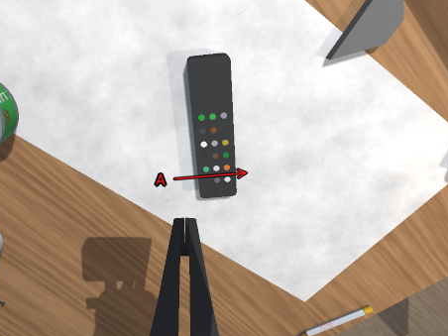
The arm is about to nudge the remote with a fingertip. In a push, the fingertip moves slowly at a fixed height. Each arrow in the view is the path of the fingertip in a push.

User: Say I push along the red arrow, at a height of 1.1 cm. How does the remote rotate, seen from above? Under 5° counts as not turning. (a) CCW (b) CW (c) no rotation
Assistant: a

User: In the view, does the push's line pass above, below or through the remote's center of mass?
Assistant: Below it

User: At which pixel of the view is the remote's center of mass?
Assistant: [213, 130]

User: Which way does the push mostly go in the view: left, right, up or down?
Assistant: right

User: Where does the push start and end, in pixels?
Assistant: From [174, 178] to [245, 172]
